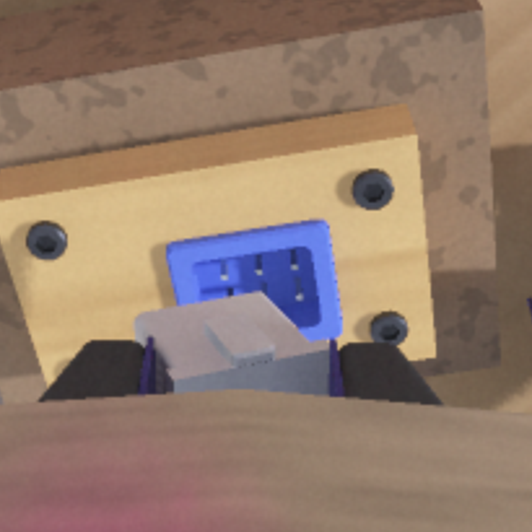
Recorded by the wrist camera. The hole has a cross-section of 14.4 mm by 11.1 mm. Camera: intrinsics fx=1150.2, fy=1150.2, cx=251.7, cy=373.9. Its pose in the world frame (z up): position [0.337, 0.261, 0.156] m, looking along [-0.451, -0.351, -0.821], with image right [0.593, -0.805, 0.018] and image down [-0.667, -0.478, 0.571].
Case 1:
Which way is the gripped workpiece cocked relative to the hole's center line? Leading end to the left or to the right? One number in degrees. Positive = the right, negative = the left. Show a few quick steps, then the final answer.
Leading end at (201, 348)
10 mm back along its center line: (237, 393)
If it were straight, that would be at (199, 406)
The difference has a component of 37.6 px to the right
At about 10.44 px/mm, that's 37.6 / 10.44 = 3.6 mm
Its tail end leans asin(3.6 / 10) = 21° that way, so its leading end points to the left
Answer: -21
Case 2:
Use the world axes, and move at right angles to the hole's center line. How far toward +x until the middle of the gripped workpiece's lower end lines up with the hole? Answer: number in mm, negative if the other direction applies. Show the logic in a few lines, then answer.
Move to the right ≈ 6.1 mm, along [0.59, -0.81, 0.00]
Move away from the viewer ≈ 4.3 mm, along [-0.81, -0.59, 0.00]
x: 6.1 × 0.59 + 4.3 × -0.81 = 0.1 mm
Answer: 0.1
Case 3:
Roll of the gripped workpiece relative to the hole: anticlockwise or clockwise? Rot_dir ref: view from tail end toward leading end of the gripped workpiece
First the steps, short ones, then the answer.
Across its leading end, its midline runs from (135, 361) to (264, 336)
Matched to the hole, that would run from (137, 371) to (263, 325)
So it's rolled about 10° clockwise
Answer: clockwise
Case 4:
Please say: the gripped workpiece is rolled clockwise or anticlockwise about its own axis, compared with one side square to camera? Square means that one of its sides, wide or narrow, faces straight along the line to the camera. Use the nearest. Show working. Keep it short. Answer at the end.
Across its leading end, its midline runs from (135, 361) to (264, 336)
Square to the camera, that would run from (147, 391) to (255, 305)
So it's rolled about 32° clockwise
Answer: clockwise
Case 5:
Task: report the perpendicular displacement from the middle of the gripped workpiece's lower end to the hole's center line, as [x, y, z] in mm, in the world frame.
[0.1, -7.5, 0.0]
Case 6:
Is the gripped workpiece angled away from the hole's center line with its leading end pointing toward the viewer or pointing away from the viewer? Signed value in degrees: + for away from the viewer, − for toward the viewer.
6
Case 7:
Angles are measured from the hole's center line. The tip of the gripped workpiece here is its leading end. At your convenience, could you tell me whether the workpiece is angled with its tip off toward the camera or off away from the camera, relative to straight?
Away
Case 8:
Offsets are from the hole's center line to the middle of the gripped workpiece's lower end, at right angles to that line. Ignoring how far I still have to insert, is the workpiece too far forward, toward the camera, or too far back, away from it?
It's too far forward.
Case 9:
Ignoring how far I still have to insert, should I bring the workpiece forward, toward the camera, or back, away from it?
I should bring it back.
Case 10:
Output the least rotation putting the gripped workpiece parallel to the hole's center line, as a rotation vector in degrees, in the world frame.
[-14, -17, 0]
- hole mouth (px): (256, 295)
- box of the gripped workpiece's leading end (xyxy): [132, 289, 264, 407]
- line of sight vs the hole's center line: 31°
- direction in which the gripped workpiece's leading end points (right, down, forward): [-0.38, -0.45, 0.81]
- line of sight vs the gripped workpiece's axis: 33°
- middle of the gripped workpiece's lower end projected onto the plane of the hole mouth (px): (204, 263)
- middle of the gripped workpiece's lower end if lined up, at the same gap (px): (260, 382)
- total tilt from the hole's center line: 22°
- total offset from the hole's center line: 7.5 mm
